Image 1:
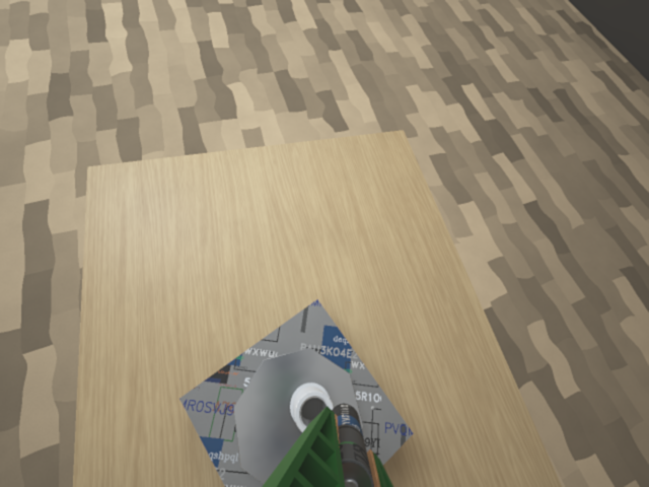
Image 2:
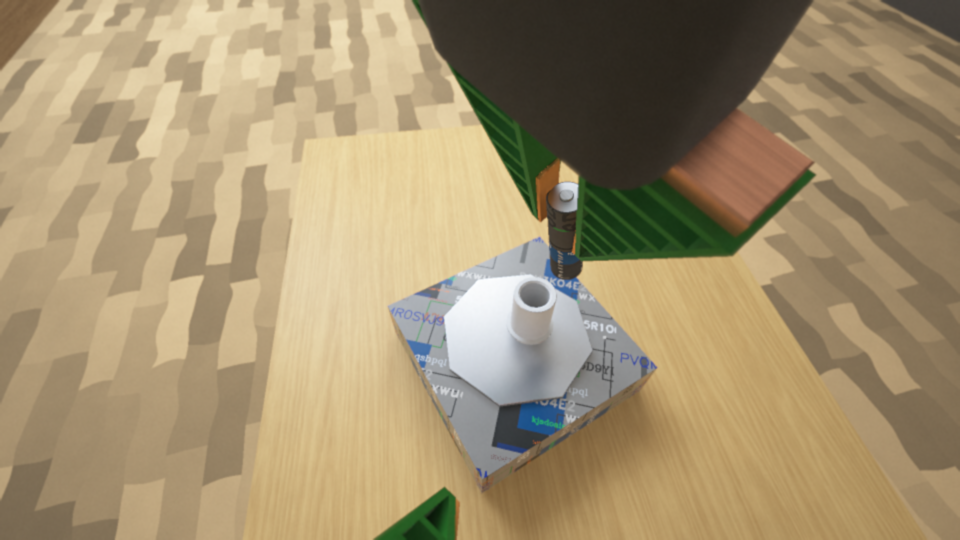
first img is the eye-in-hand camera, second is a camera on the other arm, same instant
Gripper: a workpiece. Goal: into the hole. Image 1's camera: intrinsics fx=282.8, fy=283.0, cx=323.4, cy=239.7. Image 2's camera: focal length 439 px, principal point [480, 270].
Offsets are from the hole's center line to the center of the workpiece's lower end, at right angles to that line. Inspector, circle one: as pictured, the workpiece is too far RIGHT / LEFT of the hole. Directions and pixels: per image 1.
Right

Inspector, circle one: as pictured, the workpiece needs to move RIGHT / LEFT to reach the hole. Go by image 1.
Left

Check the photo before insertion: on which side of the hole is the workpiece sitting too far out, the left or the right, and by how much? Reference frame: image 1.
The right, 11.5 mm

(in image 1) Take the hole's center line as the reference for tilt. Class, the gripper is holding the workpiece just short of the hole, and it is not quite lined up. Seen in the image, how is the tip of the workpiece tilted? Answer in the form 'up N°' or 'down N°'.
up 10°

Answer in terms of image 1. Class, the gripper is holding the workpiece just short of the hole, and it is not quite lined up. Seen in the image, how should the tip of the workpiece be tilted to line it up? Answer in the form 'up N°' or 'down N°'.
down 10°

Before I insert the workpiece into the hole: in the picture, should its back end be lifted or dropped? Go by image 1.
Lifted

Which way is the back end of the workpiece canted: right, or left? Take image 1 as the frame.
It's canted left.
